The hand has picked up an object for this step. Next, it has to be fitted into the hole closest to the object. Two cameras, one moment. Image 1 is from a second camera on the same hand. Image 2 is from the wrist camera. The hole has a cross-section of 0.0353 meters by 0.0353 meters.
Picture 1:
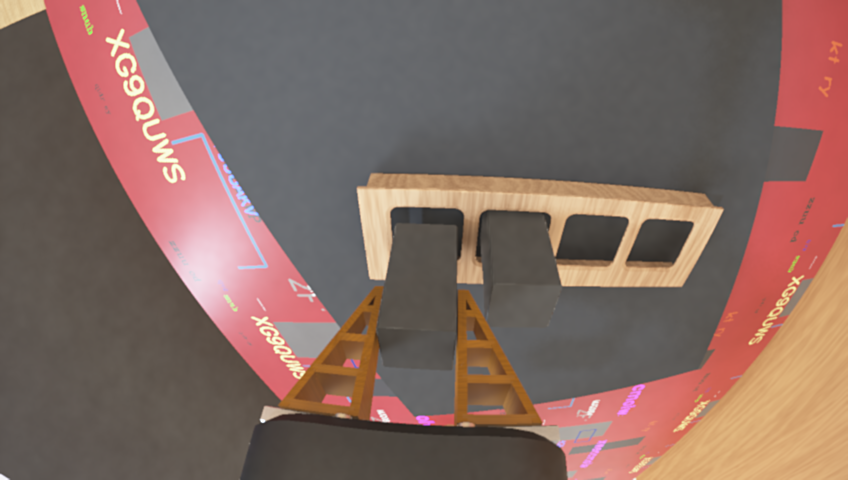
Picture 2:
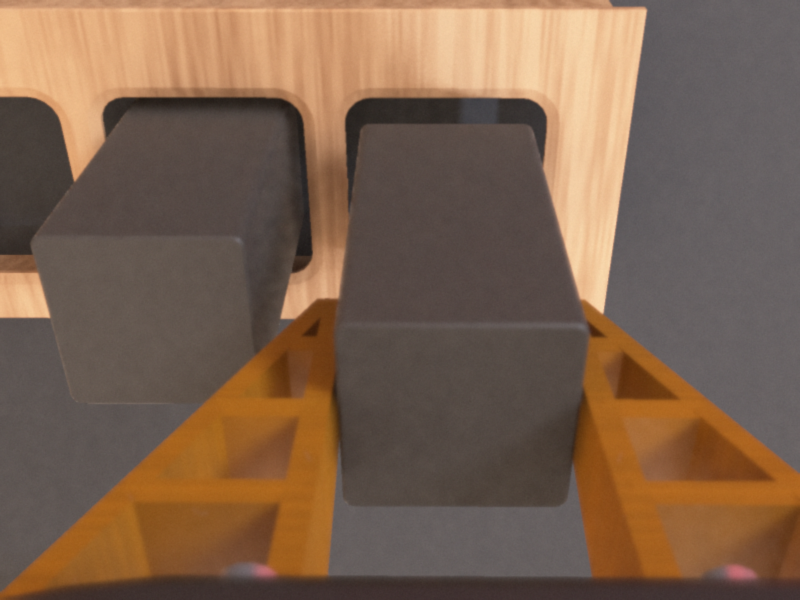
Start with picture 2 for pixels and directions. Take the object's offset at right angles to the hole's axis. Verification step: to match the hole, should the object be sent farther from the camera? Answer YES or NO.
YES

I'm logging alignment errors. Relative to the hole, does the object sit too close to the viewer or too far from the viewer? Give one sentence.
It sits too close to the viewer.

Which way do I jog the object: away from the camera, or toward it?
away
